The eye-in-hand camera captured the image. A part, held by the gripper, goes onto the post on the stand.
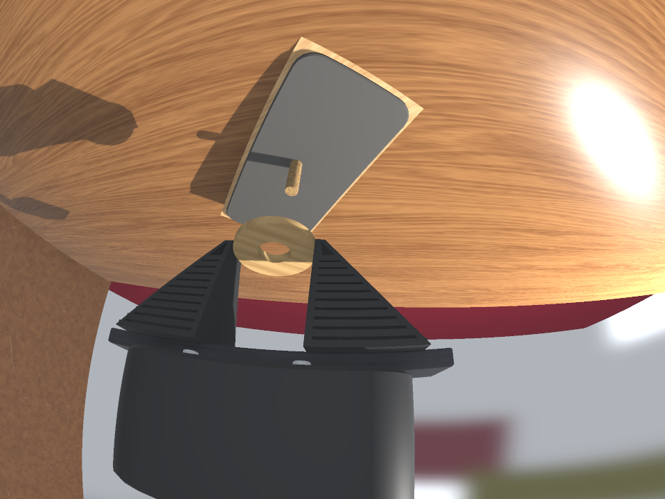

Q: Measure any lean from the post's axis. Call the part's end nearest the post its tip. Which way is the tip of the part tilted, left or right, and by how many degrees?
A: Left, 2.0 degrees
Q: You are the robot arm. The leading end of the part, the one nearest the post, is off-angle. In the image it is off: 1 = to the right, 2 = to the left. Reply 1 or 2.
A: 2
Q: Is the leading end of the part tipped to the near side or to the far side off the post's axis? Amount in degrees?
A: 5.6° to the far side
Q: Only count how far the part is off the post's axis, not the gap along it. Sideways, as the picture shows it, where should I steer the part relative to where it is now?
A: Further right
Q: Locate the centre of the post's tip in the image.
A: (291, 191)
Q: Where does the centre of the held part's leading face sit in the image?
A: (275, 244)
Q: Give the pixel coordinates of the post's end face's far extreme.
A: (290, 195)
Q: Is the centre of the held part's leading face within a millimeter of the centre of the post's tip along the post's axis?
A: no
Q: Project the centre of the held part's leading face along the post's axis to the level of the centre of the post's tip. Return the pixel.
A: (285, 189)
